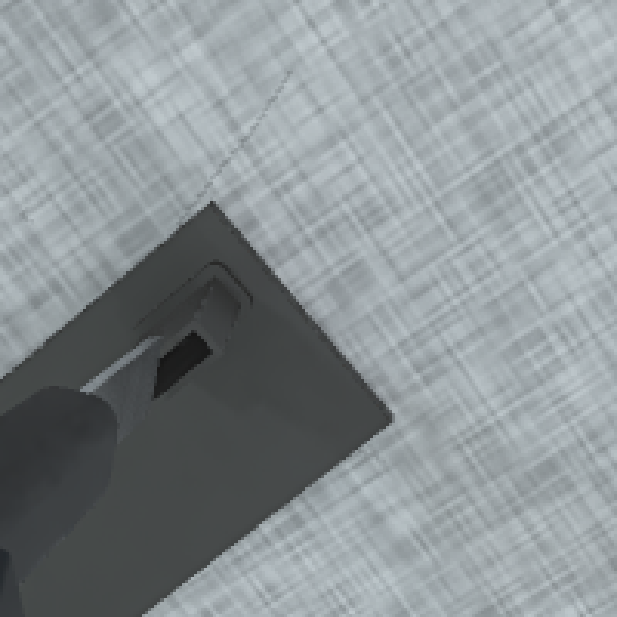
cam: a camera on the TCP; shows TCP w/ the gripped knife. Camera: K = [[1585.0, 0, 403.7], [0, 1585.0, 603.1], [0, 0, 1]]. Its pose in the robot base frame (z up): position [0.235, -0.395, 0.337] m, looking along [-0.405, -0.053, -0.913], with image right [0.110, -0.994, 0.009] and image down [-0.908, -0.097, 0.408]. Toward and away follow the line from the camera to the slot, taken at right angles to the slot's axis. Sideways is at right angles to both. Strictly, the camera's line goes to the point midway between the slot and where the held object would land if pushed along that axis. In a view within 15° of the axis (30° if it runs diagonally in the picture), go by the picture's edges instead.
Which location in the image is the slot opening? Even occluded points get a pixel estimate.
(167, 371)
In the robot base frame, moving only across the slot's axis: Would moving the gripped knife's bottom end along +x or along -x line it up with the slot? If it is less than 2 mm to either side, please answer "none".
none
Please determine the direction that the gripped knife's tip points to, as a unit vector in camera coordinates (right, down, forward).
[0.06, -0.32, 0.95]
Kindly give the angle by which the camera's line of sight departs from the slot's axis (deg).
18
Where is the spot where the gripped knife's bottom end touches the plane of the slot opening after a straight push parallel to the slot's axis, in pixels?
(159, 362)
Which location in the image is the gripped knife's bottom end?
(155, 371)
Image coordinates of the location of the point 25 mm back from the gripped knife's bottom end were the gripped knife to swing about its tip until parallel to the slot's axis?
(131, 418)
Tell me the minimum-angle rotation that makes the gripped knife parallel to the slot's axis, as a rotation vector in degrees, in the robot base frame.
[4, -5, 0]
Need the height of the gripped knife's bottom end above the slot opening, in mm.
4.9
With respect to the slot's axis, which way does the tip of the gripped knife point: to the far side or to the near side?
far side
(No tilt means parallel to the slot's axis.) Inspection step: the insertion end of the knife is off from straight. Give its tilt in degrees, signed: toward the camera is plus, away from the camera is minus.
-3°
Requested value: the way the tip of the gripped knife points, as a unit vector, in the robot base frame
[-0.09, -0.08, -0.99]
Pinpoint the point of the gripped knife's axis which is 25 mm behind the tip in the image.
(119, 402)
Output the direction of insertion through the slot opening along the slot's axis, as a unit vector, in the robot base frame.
[0.00, 0.00, -1.00]
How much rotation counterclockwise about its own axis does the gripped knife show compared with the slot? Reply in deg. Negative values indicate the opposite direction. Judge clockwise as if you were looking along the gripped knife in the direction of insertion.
39
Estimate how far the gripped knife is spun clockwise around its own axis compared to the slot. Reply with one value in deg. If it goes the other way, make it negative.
-39
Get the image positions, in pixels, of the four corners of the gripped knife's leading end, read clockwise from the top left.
(158, 335), (163, 336), (151, 406), (146, 405)
